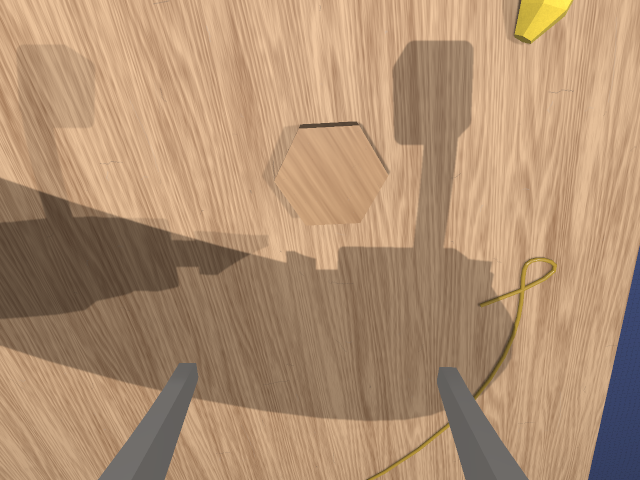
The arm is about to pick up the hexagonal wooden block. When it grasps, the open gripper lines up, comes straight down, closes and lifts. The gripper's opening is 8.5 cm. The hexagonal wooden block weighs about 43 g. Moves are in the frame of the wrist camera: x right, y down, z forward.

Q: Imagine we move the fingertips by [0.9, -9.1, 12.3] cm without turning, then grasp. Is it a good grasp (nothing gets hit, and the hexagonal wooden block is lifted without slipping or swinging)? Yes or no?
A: Yes

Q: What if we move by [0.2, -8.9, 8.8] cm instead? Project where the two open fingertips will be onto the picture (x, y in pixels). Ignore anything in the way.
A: [249, 165] and [394, 168]
